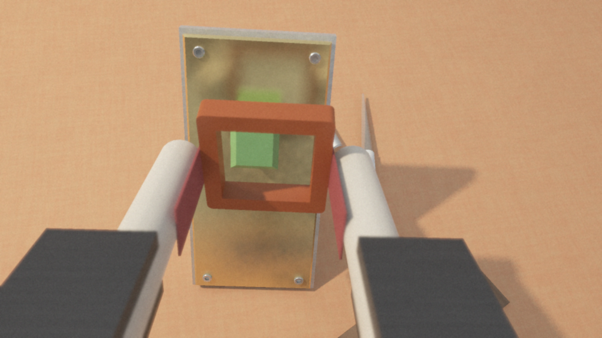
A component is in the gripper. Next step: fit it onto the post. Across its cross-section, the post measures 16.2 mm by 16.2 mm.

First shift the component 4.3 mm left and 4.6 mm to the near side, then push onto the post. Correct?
No. That move goes the wrong way. Tilt the component's back end 17° to the near side, pivoting on its leading end. Shift the component 4.3 mm left and 4.6 mm to the far side. Then slide it straight on.
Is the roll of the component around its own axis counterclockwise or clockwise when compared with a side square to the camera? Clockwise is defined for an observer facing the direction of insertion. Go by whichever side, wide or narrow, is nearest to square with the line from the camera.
counterclockwise
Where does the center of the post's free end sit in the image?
(254, 149)
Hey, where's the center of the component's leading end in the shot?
(267, 151)
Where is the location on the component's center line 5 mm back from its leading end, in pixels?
(266, 162)
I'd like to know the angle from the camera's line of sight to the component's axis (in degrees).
42
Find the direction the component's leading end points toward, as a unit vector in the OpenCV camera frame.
[0.01, -0.69, 0.72]
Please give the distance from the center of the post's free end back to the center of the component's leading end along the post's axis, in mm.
10.1
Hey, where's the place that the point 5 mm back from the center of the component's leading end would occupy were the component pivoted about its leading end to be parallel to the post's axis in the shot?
(267, 158)
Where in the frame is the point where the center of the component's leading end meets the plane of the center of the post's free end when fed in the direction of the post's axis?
(268, 138)
